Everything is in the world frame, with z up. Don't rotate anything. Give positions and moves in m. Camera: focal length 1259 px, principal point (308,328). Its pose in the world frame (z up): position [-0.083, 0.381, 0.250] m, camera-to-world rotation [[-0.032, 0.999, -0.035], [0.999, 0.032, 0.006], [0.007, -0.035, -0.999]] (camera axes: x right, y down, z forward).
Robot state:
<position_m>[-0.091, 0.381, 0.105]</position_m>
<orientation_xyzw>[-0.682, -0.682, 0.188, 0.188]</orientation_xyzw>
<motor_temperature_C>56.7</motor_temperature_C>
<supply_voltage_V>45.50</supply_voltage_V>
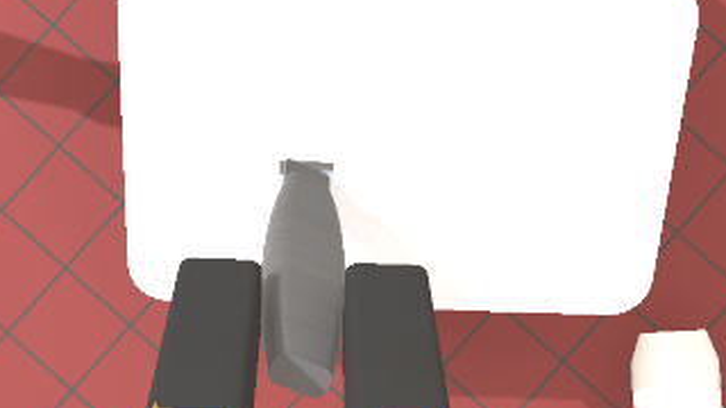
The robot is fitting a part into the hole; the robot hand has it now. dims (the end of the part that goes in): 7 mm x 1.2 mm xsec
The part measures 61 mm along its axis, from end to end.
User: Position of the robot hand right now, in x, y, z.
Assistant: [-0.091, 0.381, 0.105]
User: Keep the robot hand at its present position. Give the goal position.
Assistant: [-0.091, 0.381, 0.105]
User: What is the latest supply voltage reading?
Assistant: 45.50 V
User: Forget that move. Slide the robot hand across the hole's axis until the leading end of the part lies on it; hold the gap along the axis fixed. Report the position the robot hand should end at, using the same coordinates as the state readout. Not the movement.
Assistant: [-0.091, 0.381, 0.105]
